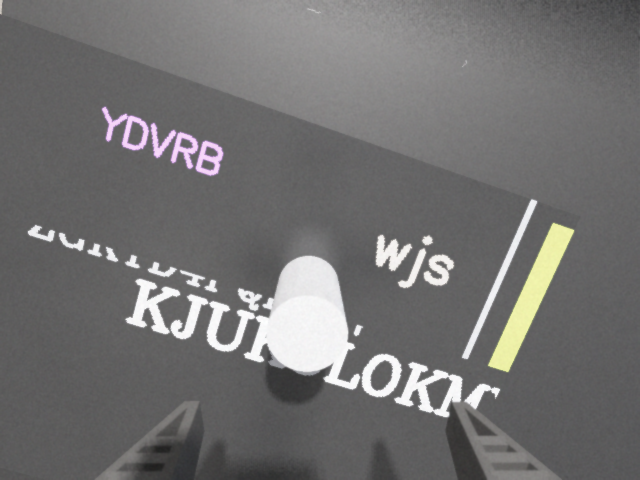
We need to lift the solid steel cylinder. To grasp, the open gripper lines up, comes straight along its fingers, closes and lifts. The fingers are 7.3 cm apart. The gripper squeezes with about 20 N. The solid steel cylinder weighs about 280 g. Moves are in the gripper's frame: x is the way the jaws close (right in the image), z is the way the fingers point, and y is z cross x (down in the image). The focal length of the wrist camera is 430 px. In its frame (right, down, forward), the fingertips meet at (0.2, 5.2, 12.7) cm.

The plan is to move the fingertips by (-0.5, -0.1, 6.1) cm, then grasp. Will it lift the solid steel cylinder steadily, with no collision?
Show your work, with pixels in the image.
Open fingertips: (222, 294) and (395, 295)
Their height above the table: 2.5 cm
Way in: clear.
The fingers overlap it by 3.3 cm from their tips.
Width at the pads: 2.8 cm
Once gripped, the pads press on it head-on.
Weight: about 280 g
Center of mass: (307, 306)
The pads can hold that.
Answer: Yes.
